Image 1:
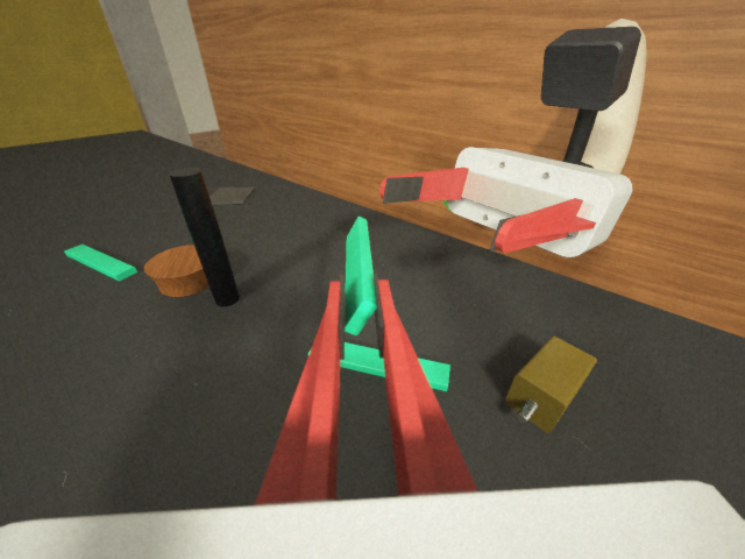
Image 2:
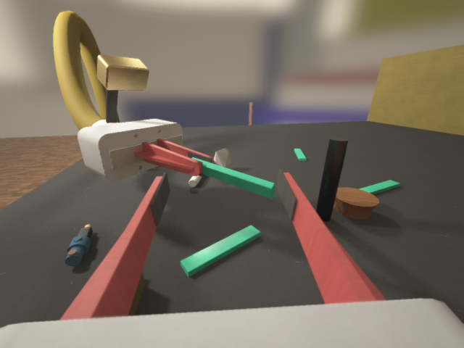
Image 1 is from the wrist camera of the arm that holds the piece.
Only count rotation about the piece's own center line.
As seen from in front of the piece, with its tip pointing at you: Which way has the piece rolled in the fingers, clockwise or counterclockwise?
counterclockwise
